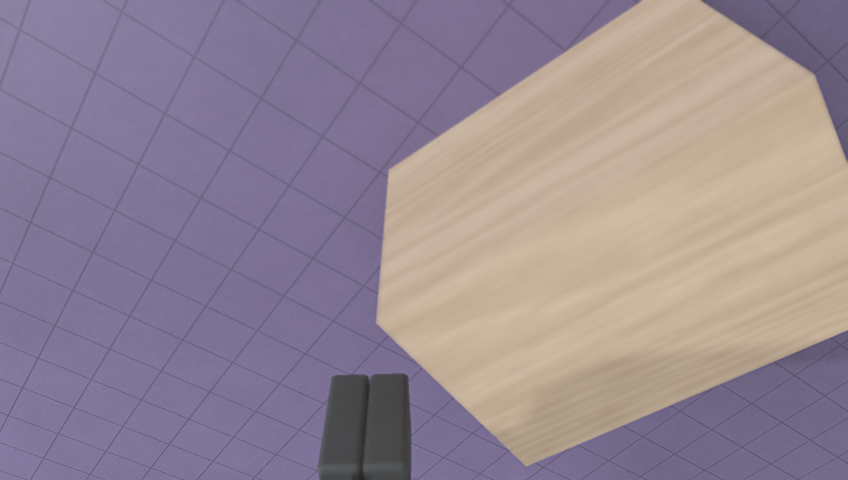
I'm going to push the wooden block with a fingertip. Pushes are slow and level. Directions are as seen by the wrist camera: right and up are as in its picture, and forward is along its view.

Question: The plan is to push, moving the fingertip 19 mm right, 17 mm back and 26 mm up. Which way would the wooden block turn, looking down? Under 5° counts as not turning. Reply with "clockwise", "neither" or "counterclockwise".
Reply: clockwise

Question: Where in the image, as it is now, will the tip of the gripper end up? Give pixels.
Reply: [498, 257]

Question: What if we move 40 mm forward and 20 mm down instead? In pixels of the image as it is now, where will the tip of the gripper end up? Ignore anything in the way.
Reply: [387, 444]

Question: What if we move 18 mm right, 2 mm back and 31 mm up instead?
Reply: [484, 220]

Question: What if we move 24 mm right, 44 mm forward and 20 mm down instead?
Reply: [487, 441]

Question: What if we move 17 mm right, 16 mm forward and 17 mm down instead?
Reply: [465, 470]

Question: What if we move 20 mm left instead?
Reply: [252, 406]
